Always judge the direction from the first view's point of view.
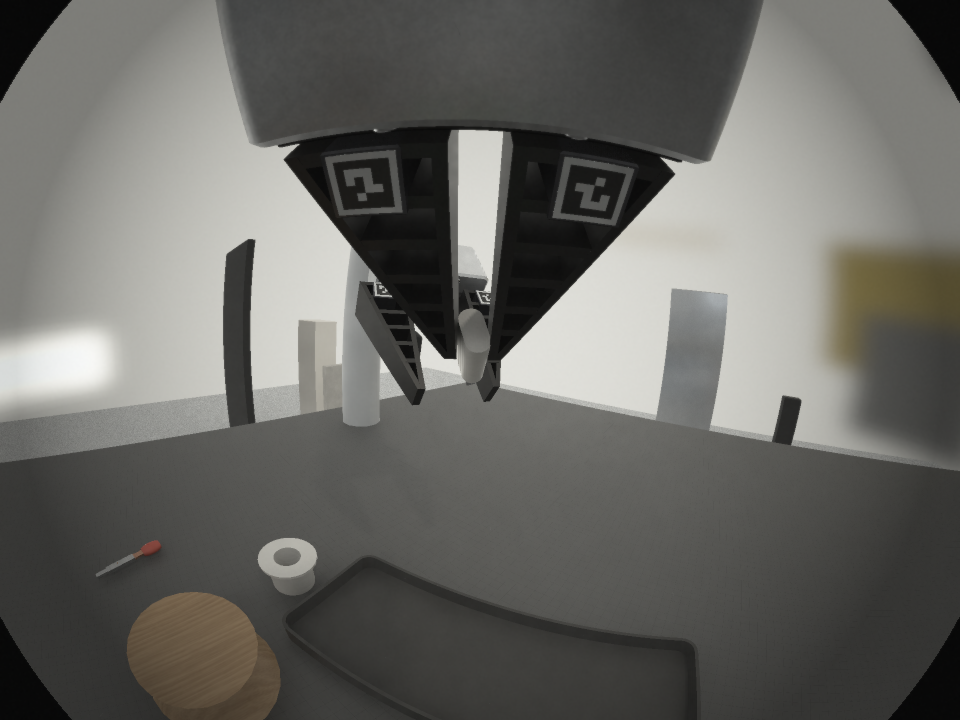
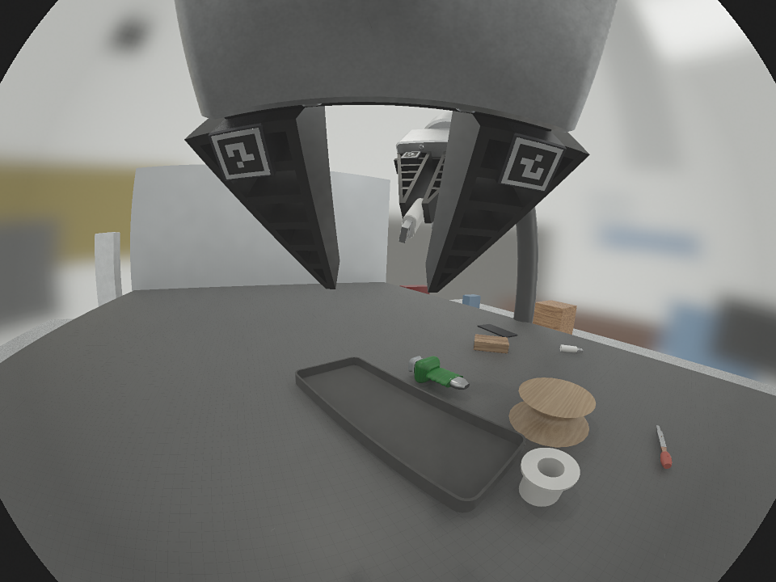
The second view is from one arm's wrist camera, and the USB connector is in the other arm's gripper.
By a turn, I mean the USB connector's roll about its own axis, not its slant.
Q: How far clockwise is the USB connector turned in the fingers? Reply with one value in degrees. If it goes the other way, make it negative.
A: -17
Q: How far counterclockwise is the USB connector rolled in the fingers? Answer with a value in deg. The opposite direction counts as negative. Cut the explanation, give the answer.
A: 17
